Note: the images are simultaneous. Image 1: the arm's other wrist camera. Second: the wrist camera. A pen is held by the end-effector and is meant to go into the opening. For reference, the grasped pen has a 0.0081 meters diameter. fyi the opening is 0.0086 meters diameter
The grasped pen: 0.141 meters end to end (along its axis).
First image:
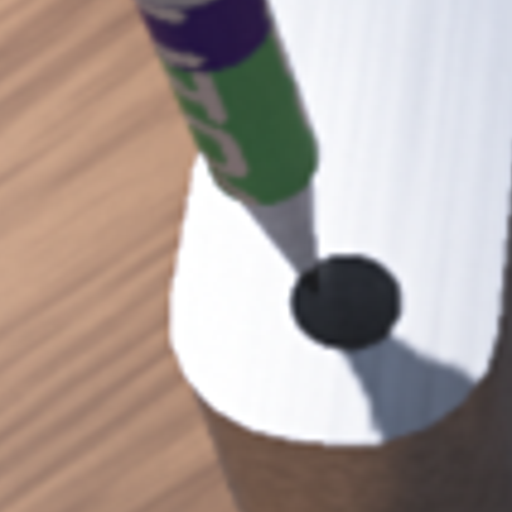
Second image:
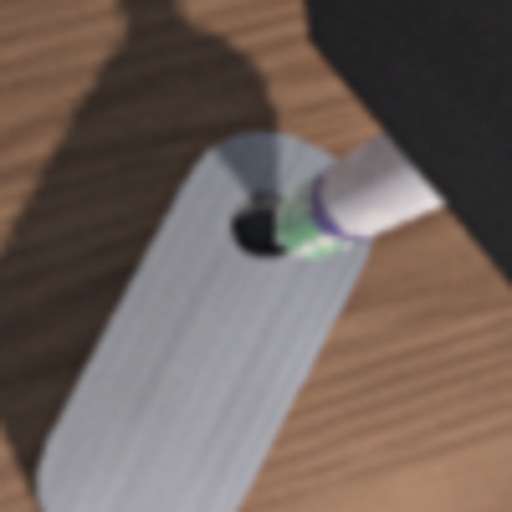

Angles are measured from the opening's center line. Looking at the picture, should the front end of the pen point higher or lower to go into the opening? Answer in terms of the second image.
lower
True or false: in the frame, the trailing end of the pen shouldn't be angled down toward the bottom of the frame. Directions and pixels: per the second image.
True
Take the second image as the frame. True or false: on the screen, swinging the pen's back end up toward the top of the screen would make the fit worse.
False
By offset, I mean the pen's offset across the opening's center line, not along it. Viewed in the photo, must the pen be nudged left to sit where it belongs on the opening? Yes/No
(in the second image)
Yes
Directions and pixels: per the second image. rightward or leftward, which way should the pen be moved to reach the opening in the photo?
leftward
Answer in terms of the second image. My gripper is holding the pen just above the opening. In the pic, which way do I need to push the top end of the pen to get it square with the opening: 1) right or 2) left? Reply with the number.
2
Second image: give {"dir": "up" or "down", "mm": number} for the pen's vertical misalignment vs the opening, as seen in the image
{"dir": "down", "mm": 2}
